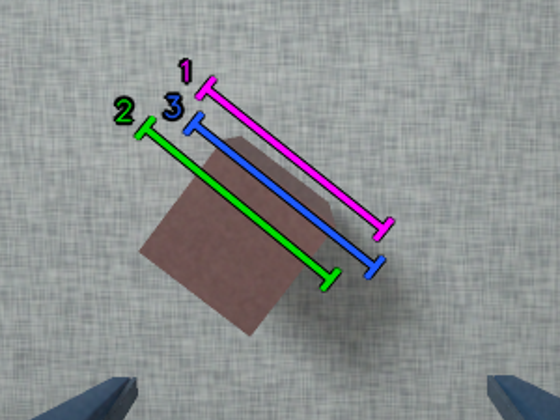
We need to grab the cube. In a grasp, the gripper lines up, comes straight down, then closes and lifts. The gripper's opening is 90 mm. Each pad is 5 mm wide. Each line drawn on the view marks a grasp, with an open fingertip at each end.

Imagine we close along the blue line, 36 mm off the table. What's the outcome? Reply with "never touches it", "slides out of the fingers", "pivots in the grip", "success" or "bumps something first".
success
